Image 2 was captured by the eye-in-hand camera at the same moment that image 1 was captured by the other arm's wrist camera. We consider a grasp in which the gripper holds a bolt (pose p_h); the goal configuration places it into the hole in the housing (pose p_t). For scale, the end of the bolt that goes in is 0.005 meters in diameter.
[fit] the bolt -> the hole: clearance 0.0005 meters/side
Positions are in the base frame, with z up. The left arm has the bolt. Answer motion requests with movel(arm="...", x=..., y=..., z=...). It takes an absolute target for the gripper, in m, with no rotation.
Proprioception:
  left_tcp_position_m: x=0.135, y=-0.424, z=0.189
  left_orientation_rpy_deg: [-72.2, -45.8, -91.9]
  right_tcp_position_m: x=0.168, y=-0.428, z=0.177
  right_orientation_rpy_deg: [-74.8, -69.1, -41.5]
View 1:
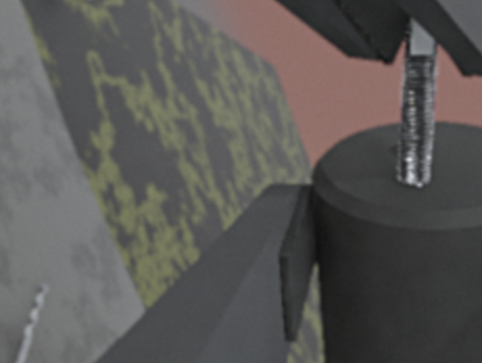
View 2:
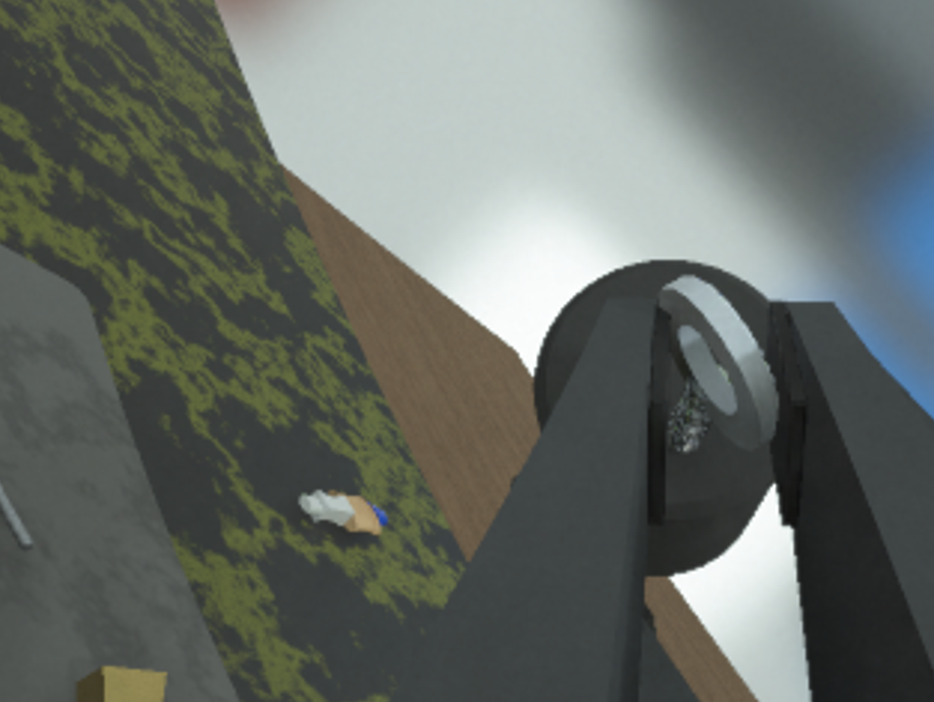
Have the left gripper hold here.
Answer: movel(arm="left", x=0.135, y=-0.424, z=0.189)
